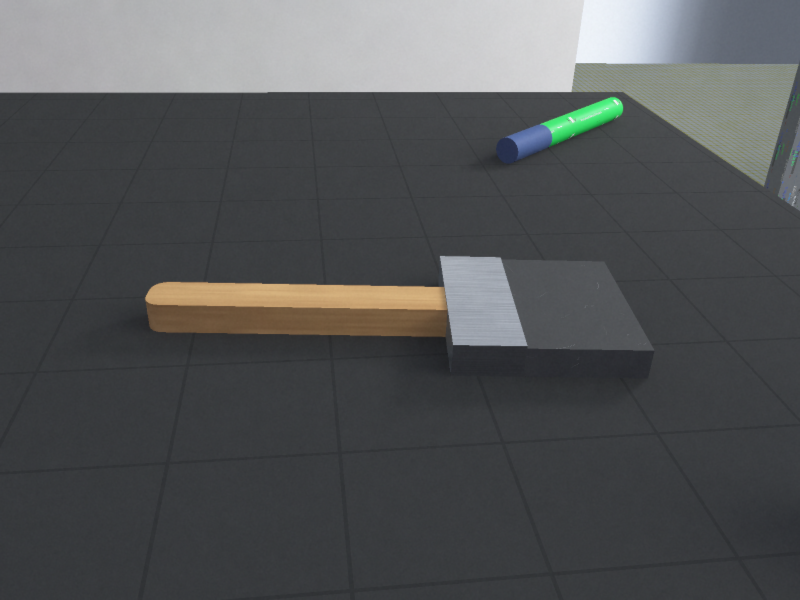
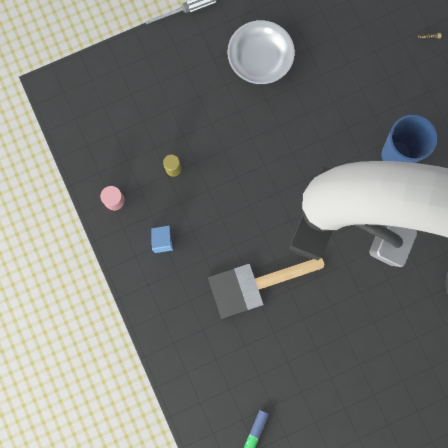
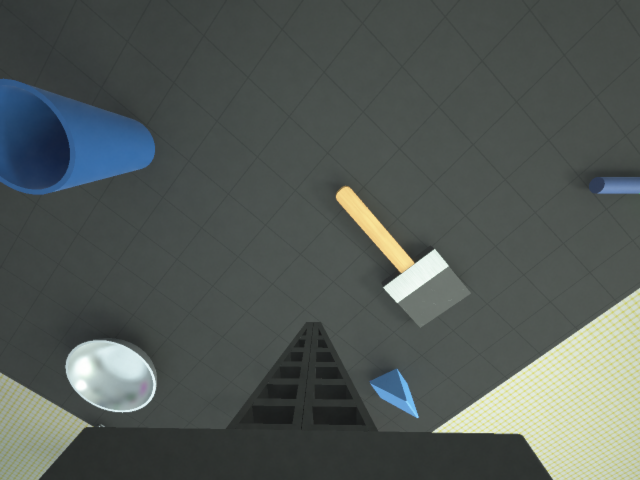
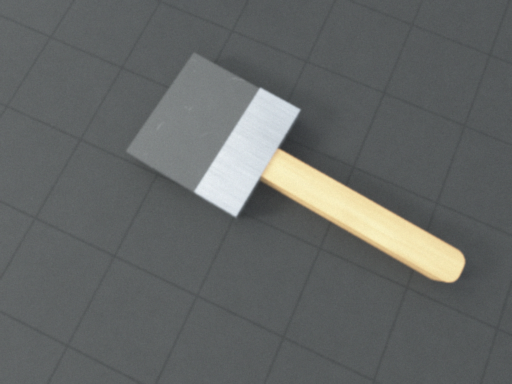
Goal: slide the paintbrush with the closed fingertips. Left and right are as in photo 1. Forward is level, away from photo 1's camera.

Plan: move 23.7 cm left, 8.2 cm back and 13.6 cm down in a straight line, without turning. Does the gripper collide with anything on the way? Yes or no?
Yes
